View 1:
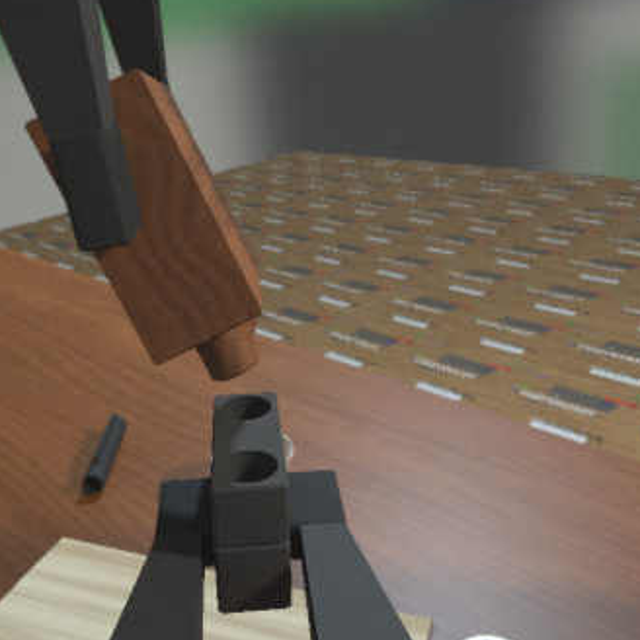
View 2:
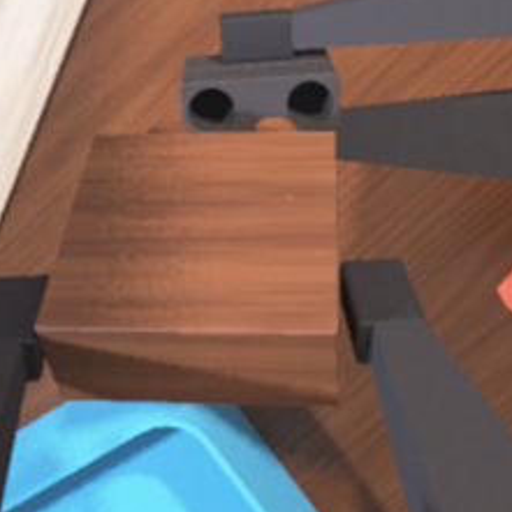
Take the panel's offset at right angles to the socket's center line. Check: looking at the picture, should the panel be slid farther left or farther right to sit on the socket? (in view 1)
Farther right
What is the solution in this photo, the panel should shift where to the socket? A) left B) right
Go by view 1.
B
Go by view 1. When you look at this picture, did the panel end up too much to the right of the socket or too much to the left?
left
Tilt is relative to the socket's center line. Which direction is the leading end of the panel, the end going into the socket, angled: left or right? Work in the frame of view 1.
right
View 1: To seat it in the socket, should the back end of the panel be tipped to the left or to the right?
right
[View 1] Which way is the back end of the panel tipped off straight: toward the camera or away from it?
The back end is tipped away from the camera.
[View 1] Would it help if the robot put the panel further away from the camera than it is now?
No
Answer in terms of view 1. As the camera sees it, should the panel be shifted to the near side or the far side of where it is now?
the near side
